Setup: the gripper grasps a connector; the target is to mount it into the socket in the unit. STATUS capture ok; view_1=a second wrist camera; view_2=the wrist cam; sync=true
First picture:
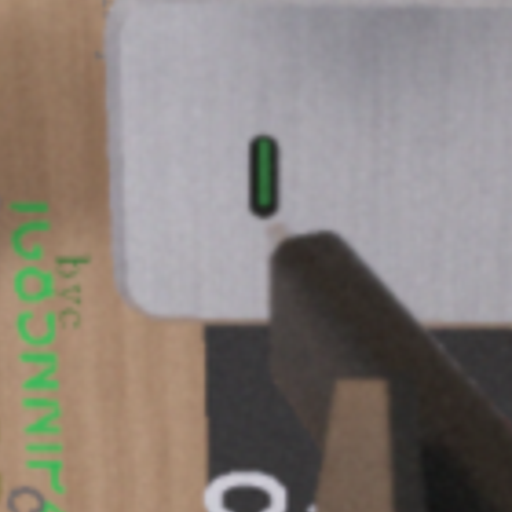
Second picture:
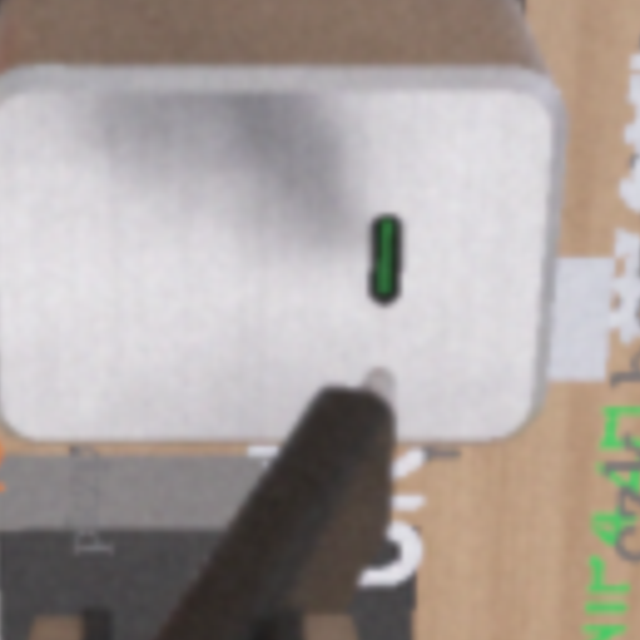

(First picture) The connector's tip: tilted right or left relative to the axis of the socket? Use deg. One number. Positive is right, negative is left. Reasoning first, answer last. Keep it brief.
Tip at (277, 268)
30 mm back along its center line: (430, 465)
If it were straight, that would be at (259, 499)
The difference has a component of 168.5 px right
At about 15.81 px/mm, that's 168.5 / 15.81 = 10.7 mm
Its back end leans asin(10.7 / 30) = 21° that way, so its tip points left
Answer: -21

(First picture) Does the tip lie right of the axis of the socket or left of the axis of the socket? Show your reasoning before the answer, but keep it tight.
Tip at (277, 268), socket at (263, 177)
Gap along the axis ≈ 22.4 mm
Pushed straight in, it lands at (286, 151)
Its miss has a component of 20.0 px right
Scale that way ≈ 10.7 px/mm
Offset = 20.0 / 10.7 = 1.9 mm
Answer: right

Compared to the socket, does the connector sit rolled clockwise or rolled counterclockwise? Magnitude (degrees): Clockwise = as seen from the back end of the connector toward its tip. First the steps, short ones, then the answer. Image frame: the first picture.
Across its tip, its midline runs from (262, 270) to (291, 265)
Matched to the socket, that would run from (262, 270) to (291, 265)
So it's rolled about 0°
Answer: 0 degrees

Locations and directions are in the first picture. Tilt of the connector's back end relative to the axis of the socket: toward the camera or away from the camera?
toward

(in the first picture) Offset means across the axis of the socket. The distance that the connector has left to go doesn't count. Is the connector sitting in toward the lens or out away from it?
in
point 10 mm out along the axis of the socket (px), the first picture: (258, 226)
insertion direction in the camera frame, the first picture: [0.03, -0.31, 0.95]
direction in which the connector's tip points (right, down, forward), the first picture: [-0.33, -0.25, 0.91]
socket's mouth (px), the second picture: (386, 260)
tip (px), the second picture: (381, 413)
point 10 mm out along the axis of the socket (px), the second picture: (396, 311)
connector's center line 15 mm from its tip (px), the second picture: (319, 515)
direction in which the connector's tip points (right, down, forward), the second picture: [0.34, -0.44, 0.83]
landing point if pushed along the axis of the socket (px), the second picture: (360, 288)

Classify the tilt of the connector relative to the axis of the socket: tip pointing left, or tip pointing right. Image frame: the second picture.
right

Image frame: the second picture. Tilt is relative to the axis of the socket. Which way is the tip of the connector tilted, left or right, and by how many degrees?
Right, 21 degrees
